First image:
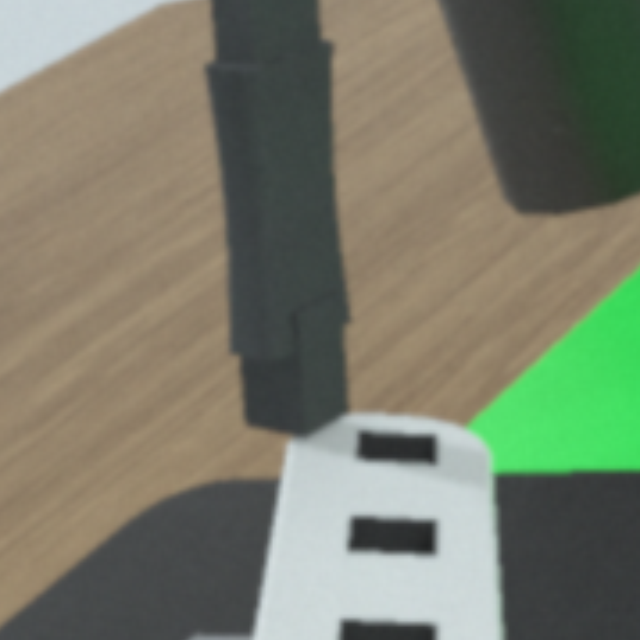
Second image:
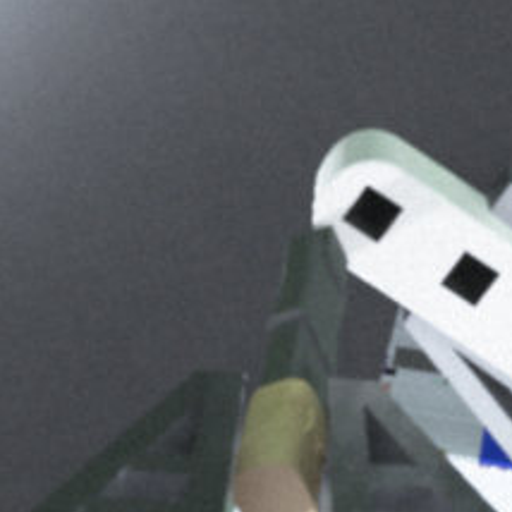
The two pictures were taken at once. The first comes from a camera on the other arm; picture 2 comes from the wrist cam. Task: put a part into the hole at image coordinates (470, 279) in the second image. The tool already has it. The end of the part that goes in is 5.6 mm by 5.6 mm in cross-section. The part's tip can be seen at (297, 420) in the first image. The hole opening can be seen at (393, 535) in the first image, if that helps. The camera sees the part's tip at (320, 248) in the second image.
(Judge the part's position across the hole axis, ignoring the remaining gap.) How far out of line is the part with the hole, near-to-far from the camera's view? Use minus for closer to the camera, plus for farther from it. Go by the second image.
-6 mm
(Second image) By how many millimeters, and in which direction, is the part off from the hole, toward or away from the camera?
6 mm toward the camera
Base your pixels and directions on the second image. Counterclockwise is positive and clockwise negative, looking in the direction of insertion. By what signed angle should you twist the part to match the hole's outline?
+32.1°
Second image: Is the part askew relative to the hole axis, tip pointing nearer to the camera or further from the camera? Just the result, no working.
nearer
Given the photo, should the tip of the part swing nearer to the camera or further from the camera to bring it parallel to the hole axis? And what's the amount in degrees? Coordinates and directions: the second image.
4.9° further
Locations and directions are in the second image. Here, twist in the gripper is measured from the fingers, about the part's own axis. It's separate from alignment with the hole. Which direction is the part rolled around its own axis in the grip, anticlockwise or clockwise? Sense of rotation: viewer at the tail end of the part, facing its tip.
anticlockwise
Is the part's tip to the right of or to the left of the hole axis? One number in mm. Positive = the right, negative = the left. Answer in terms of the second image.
-19
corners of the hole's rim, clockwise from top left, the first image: (350, 514), (437, 519), (437, 556), (346, 551)
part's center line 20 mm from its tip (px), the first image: (277, 160)
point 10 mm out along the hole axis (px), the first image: (401, 395)
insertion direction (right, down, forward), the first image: [-0.07, 0.94, 0.33]
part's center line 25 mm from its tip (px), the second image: (303, 340)
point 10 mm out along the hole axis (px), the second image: (476, 307)
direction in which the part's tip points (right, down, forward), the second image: [0.07, -0.37, 0.93]
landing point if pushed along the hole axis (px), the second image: (320, 246)
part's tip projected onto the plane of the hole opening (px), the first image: (297, 427)
